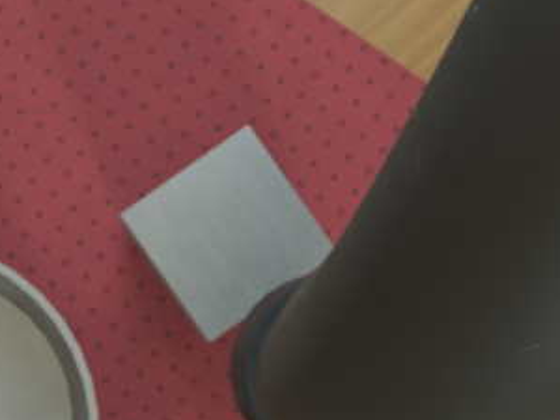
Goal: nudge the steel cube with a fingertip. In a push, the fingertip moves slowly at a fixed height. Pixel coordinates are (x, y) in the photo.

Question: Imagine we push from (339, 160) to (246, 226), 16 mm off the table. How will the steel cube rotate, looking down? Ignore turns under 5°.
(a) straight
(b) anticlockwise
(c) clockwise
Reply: a
